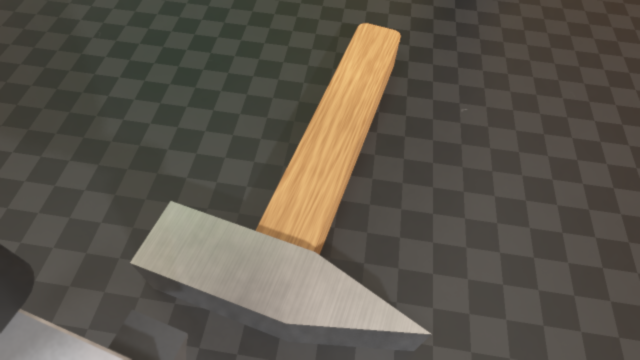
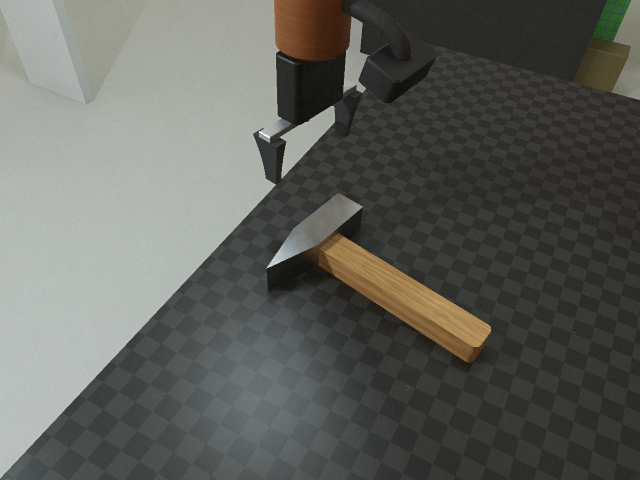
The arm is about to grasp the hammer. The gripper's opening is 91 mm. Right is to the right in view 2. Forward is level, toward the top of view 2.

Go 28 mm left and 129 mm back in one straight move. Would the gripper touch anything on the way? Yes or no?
No
